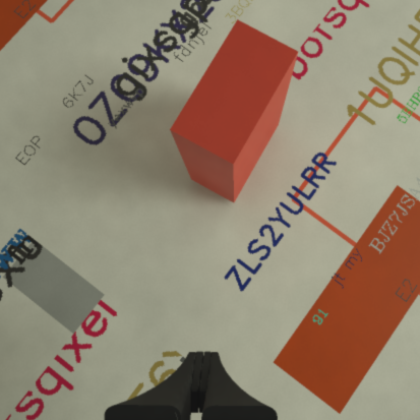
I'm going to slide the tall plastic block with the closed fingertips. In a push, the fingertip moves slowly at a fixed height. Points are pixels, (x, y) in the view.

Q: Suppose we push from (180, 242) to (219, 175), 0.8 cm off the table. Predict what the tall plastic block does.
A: It slides along with almost no turn.
